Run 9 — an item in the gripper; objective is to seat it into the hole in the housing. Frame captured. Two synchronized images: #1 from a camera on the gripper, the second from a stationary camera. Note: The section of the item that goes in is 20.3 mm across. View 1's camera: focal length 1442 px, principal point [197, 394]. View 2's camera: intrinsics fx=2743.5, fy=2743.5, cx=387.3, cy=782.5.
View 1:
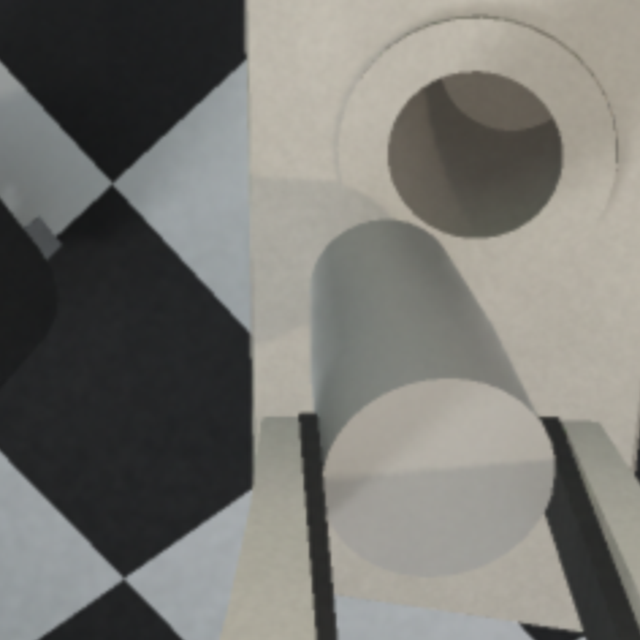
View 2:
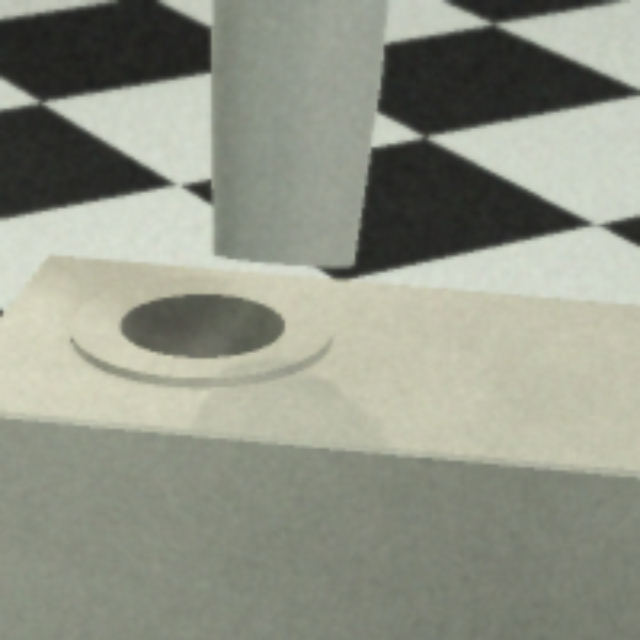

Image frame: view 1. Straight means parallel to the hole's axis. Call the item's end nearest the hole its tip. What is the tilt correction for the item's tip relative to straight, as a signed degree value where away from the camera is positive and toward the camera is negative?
-5°
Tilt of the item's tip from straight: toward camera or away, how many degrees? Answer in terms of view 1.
Away, 5°
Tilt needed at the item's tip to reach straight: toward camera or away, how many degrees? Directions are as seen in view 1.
Toward, 5°
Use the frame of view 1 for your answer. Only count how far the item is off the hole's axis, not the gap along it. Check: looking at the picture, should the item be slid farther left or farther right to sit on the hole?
Farther right
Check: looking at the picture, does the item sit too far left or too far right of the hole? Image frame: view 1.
Too far left
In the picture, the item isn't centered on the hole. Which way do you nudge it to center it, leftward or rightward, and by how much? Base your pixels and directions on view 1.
Rightward, 4.1 mm
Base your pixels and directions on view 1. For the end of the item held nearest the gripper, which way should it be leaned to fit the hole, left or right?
left
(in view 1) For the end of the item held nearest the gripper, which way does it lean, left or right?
right
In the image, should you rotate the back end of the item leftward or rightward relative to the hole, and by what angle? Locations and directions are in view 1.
Leftward, 16°
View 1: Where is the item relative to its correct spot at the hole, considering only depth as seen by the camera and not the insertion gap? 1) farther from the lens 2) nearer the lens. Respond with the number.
1
